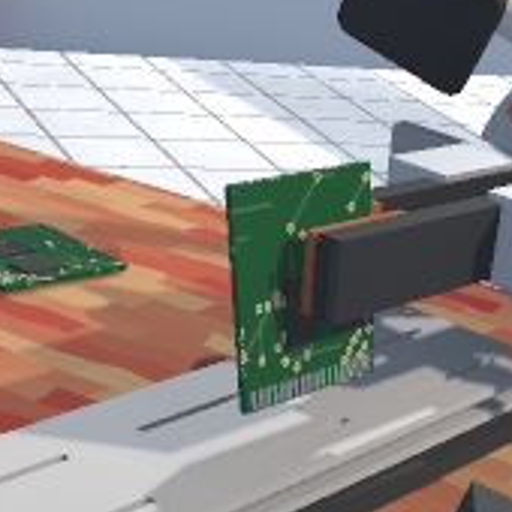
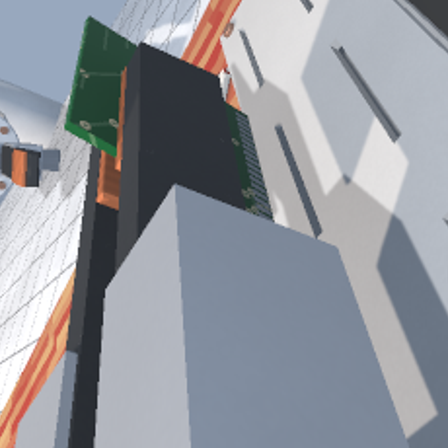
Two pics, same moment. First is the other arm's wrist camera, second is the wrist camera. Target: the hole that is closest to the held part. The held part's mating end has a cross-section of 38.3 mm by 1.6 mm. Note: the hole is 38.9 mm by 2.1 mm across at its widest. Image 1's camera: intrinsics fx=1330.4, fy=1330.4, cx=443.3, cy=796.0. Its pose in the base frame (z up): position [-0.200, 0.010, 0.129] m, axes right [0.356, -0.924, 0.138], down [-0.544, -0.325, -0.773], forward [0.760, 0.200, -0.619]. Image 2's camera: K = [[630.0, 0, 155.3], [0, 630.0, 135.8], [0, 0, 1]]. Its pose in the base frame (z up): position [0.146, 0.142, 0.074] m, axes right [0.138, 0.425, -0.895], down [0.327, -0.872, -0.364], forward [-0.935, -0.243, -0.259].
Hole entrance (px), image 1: (287, 443)
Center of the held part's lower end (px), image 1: (310, 391)
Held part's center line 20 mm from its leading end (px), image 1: (305, 287)
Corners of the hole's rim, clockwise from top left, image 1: (218, 468), (343, 417), (351, 420), (226, 471)
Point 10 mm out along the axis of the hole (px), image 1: (291, 395)
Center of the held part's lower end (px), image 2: (259, 172)
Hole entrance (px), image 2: (295, 171)
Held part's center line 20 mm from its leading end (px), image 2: (174, 121)
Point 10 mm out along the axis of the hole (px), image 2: (252, 154)
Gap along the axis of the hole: 9.5 mm
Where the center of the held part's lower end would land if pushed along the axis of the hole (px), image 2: (300, 189)
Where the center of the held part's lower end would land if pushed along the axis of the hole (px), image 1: (306, 436)
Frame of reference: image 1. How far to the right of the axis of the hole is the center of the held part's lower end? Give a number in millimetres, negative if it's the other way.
3.7
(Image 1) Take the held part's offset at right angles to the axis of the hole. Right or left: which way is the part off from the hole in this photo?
It's off to the right.
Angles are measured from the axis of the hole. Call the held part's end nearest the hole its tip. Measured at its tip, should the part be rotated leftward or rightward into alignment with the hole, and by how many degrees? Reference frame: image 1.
Leftward, 7°
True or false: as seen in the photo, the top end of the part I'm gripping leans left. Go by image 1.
True
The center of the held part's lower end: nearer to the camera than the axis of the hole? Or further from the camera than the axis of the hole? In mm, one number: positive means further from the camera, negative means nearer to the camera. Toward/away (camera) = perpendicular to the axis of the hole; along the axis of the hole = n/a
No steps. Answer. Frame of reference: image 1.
4.3
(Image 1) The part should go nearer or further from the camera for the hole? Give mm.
Nearer, 4.3 mm.
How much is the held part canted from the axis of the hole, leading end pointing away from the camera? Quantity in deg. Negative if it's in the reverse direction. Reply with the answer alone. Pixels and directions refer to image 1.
-6
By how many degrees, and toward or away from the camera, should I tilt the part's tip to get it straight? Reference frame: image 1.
6 degrees, away from the camera.
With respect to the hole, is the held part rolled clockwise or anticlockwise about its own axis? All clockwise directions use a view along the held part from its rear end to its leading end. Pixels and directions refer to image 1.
Clockwise
